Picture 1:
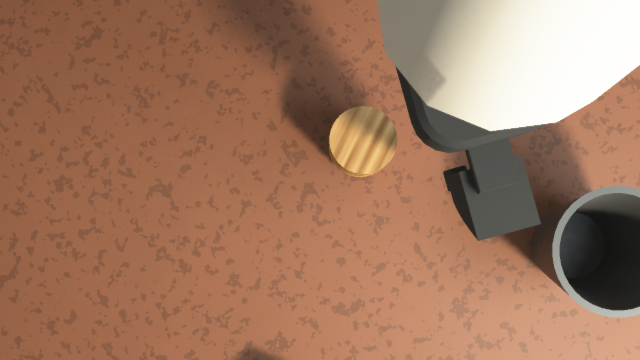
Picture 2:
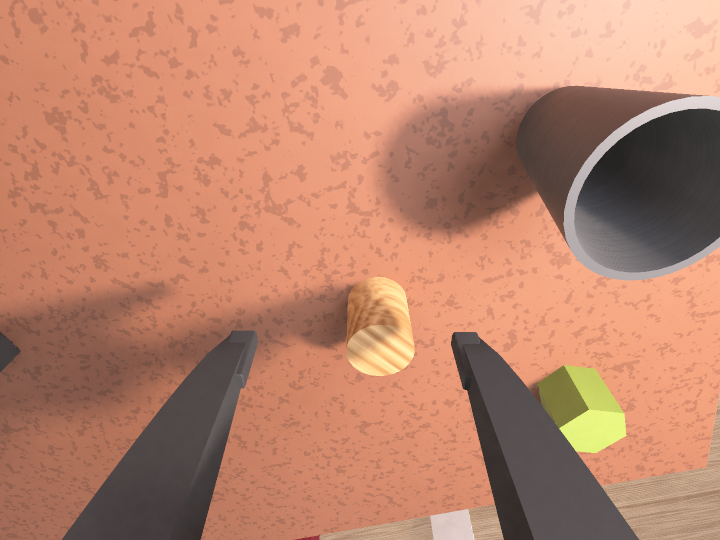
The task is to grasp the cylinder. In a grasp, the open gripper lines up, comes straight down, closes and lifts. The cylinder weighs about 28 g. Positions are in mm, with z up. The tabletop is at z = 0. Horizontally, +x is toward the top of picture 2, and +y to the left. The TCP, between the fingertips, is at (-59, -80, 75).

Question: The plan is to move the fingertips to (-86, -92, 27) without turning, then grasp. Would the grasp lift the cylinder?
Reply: Yes

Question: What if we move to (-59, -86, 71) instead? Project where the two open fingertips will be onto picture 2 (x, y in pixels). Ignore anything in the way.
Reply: (272, 331) and (462, 332)

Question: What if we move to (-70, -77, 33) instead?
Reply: (270, 299) and (428, 300)
